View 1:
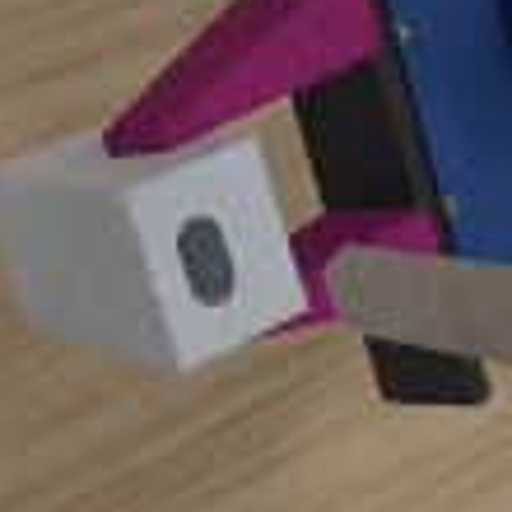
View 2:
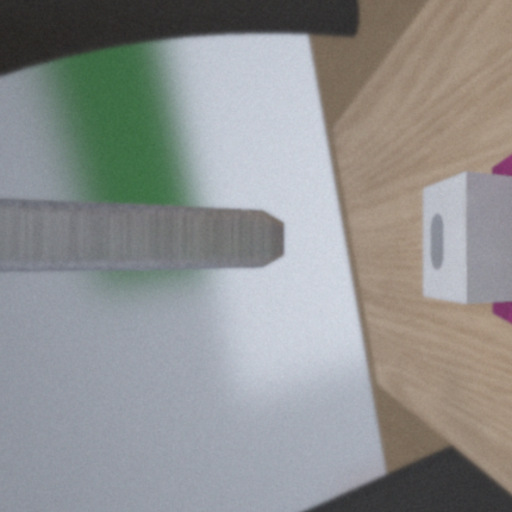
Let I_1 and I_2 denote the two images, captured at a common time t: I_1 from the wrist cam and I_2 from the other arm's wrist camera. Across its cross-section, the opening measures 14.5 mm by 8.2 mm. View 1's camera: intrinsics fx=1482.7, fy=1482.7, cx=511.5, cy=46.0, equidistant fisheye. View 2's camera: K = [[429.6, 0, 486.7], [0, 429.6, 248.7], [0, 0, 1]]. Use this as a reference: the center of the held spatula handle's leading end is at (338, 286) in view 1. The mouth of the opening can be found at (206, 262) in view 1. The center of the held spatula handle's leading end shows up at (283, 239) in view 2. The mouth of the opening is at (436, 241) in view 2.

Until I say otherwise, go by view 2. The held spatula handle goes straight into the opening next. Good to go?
Yes. It's lined up and straight, so slide it straight in.
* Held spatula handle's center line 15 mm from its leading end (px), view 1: (408, 298)
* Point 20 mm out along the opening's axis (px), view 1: (277, 274)
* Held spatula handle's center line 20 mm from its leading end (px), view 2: (167, 237)
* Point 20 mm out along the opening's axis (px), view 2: (356, 240)
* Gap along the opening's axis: 35 mm
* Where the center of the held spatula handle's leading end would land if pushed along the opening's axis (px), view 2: (436, 242)
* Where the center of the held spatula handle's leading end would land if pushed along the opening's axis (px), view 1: (206, 263)
